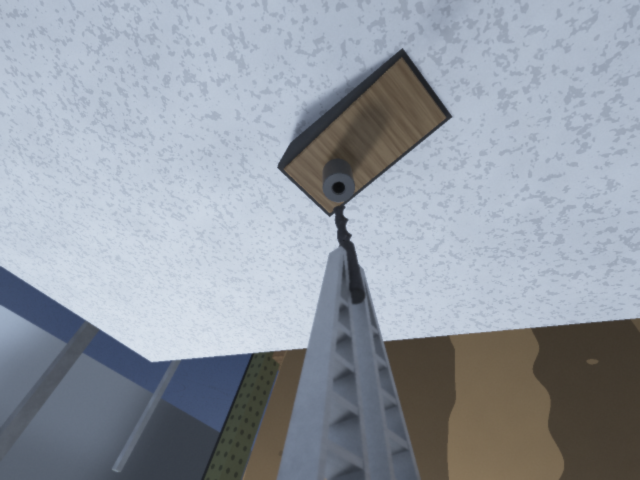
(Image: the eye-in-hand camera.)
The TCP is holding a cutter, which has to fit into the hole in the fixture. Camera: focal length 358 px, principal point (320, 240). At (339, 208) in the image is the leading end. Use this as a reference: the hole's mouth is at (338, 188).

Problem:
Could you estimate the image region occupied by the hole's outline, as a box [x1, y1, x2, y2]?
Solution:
[332, 182, 345, 193]

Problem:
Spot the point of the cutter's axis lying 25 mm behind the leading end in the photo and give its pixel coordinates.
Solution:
(343, 231)

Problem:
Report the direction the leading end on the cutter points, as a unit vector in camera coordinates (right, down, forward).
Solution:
[-0.02, -0.45, 0.89]

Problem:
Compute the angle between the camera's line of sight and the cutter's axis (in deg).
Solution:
22°

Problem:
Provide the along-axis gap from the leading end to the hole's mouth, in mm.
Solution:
24 mm

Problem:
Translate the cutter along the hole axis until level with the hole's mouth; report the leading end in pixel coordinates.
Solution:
(337, 186)

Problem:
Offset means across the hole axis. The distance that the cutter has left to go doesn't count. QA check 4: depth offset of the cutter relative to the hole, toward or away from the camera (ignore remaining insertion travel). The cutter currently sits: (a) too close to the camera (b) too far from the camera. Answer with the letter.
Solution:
a

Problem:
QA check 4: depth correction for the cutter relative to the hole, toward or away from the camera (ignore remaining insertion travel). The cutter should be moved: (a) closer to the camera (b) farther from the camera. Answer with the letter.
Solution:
b

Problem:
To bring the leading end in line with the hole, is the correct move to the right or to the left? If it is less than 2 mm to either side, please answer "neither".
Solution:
neither

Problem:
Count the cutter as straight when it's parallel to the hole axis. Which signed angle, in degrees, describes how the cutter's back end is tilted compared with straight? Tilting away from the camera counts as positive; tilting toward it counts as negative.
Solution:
-6°

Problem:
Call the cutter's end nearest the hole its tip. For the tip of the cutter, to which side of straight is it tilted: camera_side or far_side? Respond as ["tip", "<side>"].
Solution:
["tip", "far_side"]

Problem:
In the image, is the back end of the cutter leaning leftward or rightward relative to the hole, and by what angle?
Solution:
Rightward, 2°

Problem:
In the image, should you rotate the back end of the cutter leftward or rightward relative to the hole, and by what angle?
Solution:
Leftward, 2°
